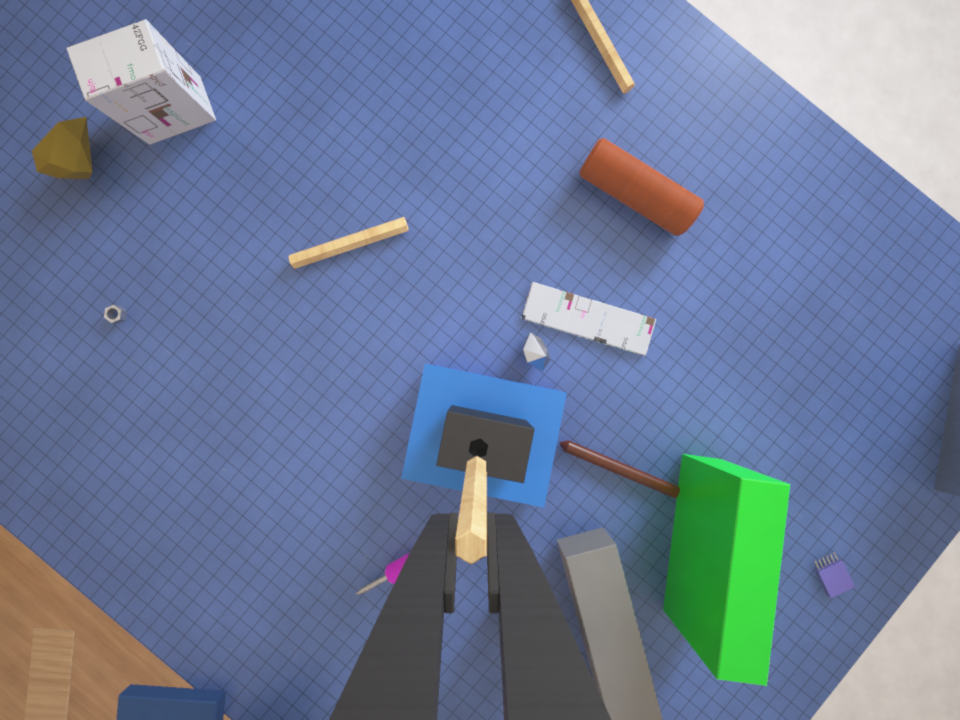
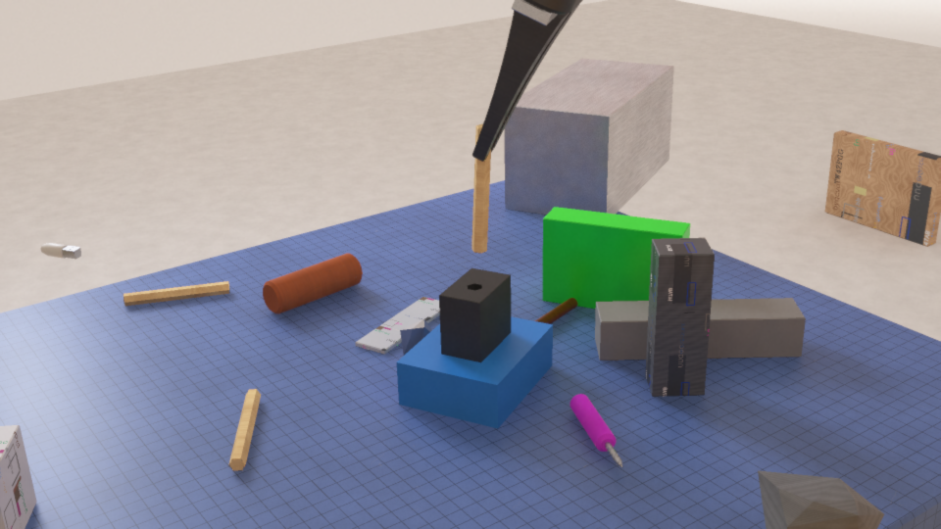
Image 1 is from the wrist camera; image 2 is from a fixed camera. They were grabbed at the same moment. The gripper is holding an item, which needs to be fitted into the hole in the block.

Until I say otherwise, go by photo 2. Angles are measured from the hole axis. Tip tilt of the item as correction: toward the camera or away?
As correction, the tip should be tilted 2° toward the camera.
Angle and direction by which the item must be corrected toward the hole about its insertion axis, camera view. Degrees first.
11° clockwise
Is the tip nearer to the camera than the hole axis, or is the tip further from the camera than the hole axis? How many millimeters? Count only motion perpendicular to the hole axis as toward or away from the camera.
1.6 mm nearer
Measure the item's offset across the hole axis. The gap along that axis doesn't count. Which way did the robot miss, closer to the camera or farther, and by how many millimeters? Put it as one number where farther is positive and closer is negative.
-1.6 mm
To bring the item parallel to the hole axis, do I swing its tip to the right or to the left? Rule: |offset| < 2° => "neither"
Right
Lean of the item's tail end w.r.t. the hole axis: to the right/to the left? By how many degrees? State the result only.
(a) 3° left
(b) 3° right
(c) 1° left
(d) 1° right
b
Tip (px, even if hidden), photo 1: [476, 466]
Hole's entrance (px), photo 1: [478, 448]
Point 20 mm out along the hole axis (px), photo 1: [478, 456]
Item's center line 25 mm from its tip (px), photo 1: [475, 485]
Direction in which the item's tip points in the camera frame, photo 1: [0.01, -0.04, 1.00]
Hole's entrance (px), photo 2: [474, 287]
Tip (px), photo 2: [479, 250]
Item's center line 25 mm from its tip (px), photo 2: [480, 209]
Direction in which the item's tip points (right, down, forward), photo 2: [-0.03, 0.90, 0.43]
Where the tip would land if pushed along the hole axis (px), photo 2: [480, 288]
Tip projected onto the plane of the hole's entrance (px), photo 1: [476, 455]
